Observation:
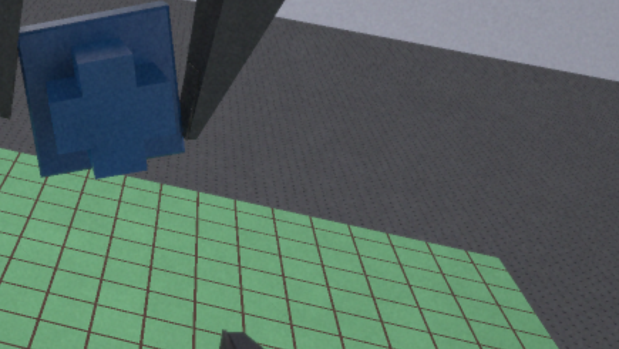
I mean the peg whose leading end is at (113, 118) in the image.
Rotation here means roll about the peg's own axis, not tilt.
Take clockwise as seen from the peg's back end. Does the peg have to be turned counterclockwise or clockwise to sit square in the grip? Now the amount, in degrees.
counterclockwise, 17 degrees
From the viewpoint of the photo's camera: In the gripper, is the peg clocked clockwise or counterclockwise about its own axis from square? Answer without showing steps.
counterclockwise
